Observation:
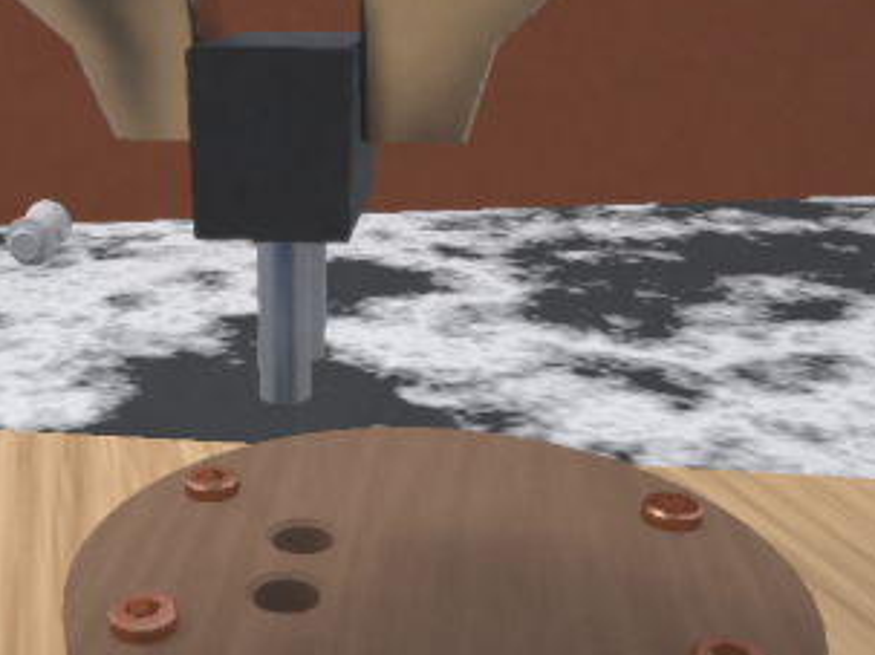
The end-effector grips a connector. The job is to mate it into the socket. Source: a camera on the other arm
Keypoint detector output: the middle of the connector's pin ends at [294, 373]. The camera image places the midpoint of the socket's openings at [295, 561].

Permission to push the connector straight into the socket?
Yes. It's lined up and straight, so slide it straight in.
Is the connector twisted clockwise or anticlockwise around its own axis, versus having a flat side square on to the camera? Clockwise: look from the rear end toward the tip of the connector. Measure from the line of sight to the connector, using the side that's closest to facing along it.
Clockwise
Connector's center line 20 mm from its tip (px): [292, 167]
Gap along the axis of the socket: 21.6 mm
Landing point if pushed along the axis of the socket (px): [295, 561]
